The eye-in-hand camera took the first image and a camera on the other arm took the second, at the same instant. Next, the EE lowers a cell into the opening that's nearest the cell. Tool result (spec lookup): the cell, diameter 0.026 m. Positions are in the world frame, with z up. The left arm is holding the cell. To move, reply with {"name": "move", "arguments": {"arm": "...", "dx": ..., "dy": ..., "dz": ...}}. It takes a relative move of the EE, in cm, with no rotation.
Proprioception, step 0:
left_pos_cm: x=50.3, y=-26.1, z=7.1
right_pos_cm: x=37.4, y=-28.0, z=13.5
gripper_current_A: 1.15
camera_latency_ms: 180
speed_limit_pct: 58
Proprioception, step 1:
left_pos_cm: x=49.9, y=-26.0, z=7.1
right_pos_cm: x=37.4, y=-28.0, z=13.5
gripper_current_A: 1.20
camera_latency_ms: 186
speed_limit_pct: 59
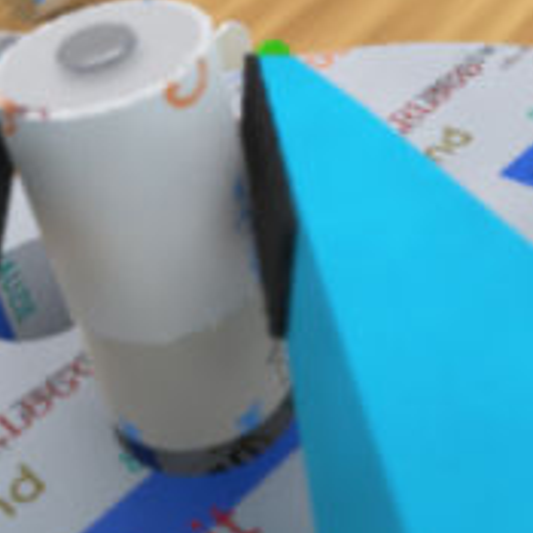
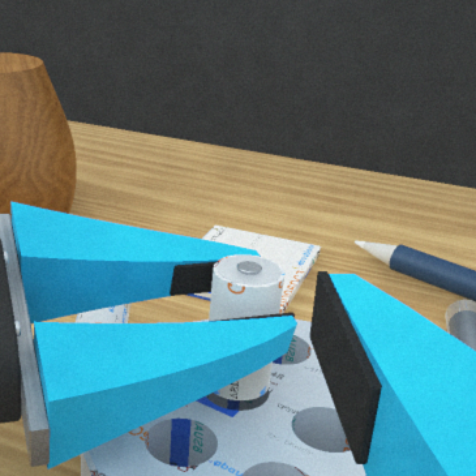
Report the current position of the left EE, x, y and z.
x=49.9, y=-26.0, z=7.1
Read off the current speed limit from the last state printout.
59%
